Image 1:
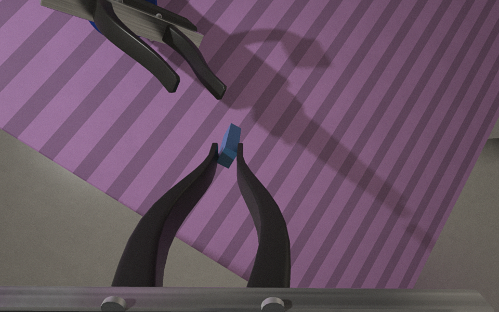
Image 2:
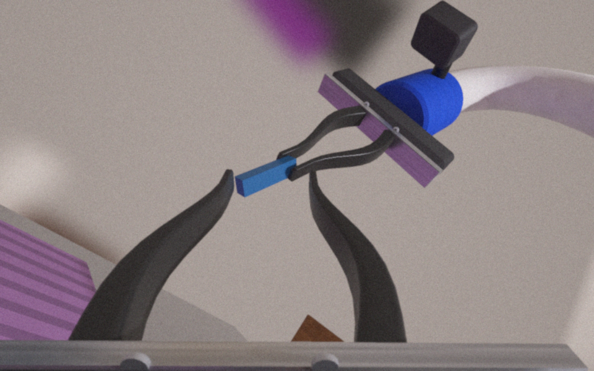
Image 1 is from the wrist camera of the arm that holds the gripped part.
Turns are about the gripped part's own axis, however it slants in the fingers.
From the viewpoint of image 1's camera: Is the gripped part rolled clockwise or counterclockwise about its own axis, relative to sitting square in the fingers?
Clockwise

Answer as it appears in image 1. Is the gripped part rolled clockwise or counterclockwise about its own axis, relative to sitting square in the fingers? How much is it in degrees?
29° clockwise

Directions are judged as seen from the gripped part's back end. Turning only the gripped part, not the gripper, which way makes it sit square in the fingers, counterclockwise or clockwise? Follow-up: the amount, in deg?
29° counterclockwise
